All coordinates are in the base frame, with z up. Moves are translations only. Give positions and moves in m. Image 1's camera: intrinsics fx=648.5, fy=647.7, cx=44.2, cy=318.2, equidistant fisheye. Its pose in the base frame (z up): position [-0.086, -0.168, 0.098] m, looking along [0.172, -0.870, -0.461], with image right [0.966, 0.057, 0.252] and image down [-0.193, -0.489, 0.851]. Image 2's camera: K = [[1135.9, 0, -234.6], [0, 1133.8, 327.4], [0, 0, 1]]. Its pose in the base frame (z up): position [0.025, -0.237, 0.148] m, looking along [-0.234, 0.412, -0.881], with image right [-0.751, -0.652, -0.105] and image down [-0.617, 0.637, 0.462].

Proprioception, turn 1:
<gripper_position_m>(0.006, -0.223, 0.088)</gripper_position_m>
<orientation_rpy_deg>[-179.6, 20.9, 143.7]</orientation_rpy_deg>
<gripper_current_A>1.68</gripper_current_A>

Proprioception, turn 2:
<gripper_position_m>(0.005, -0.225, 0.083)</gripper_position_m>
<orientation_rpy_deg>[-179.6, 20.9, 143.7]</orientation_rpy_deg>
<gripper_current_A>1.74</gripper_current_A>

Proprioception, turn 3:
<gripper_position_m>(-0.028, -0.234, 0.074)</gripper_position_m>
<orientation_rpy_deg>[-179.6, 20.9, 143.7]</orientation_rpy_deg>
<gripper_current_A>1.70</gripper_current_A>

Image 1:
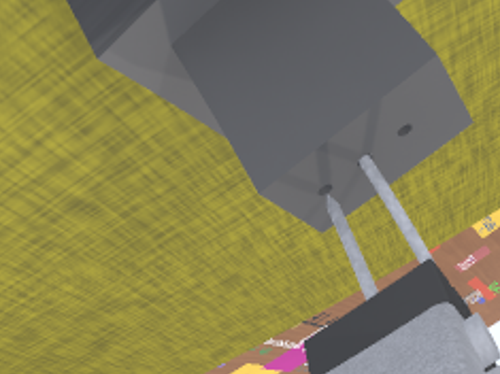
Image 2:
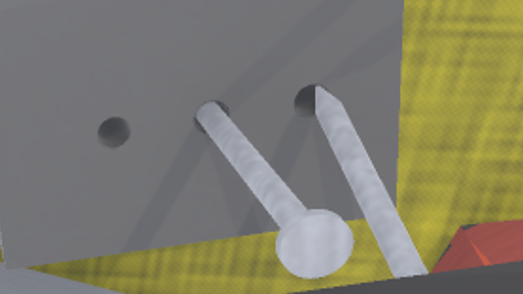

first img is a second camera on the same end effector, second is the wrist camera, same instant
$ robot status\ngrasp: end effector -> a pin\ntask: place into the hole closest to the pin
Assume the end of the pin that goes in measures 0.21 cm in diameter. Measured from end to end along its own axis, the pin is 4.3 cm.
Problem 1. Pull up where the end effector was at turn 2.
(0.005, -0.225, 0.083)
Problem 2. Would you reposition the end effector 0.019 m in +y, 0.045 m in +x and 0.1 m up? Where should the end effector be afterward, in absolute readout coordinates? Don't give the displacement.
(0.017, -0.215, 0.174)
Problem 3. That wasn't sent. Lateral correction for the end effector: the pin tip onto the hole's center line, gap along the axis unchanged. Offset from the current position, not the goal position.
(-0.001, 0.001, 0.000)
